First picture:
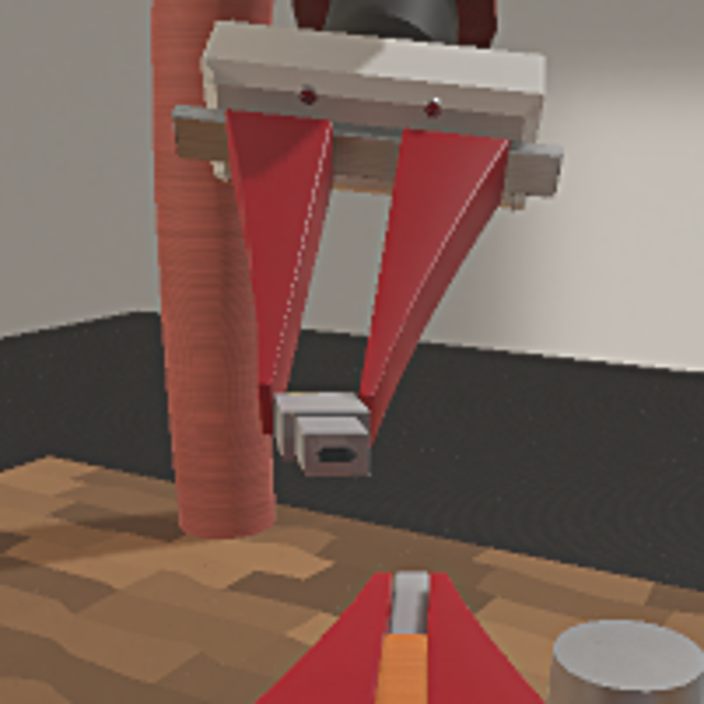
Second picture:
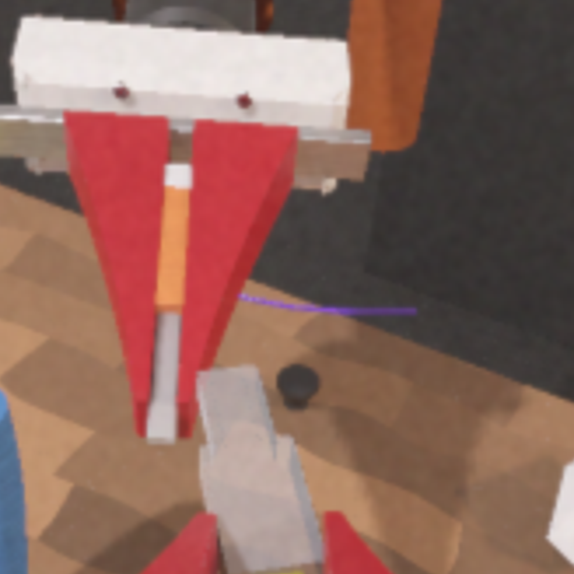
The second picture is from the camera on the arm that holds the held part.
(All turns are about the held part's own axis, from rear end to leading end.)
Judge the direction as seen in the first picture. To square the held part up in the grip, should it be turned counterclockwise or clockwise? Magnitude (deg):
Clockwise, 5°
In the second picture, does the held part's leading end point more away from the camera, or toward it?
Away
